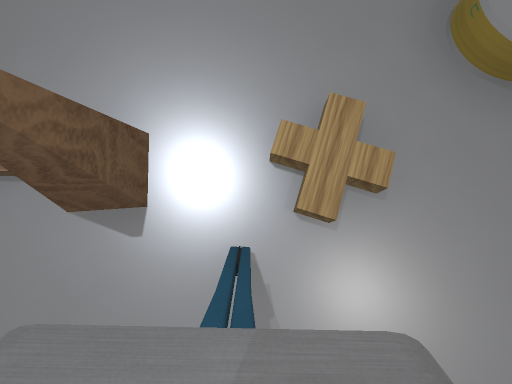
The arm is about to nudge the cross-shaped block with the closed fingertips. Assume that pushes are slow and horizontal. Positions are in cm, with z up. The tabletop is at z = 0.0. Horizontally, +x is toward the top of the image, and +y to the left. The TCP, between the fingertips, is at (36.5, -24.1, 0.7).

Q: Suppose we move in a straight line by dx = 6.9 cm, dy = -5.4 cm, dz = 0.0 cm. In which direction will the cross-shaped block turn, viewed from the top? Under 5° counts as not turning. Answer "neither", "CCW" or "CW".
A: CW

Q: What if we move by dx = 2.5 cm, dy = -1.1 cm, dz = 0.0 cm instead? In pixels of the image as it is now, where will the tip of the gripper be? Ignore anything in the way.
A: (258, 211)
